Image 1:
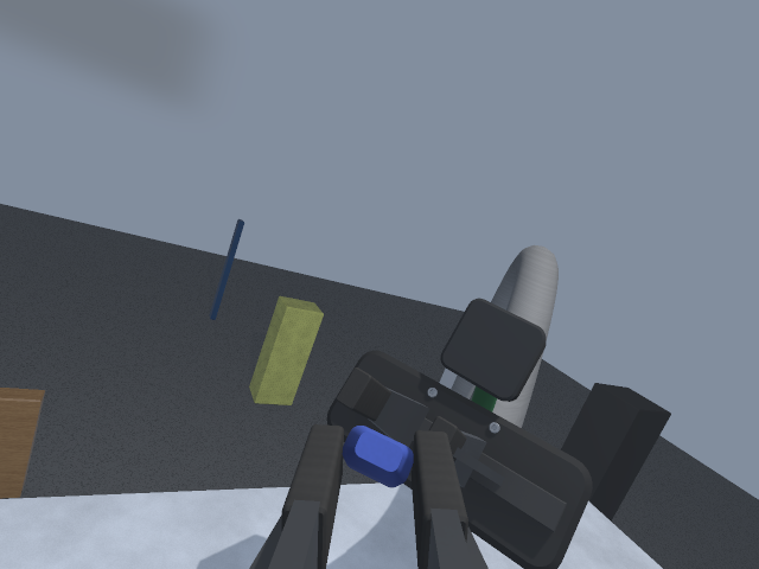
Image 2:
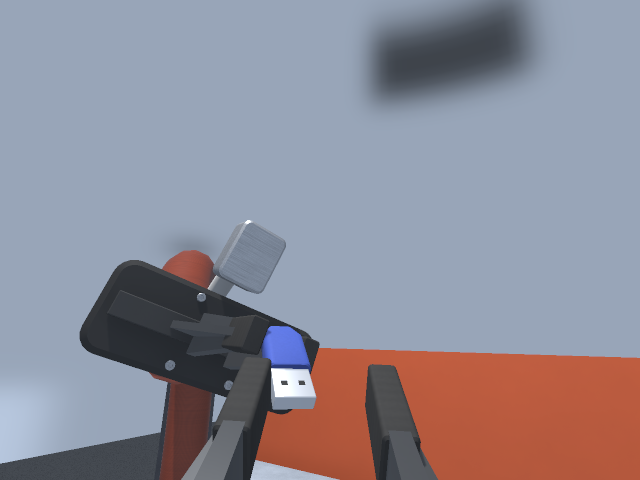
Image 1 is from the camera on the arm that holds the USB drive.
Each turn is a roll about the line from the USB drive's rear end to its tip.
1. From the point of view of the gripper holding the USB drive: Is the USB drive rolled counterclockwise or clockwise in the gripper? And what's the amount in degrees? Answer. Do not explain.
21.2 degrees clockwise
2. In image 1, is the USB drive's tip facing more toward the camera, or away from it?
away
